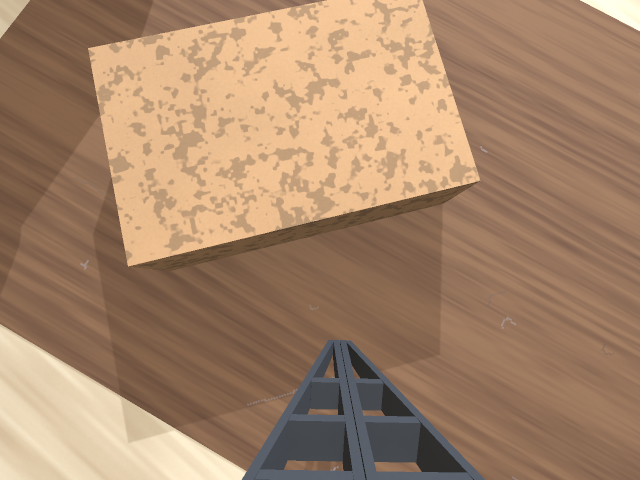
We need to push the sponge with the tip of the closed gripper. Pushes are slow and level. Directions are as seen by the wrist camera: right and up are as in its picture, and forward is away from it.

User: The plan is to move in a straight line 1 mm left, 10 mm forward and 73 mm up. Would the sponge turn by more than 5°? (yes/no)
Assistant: yes
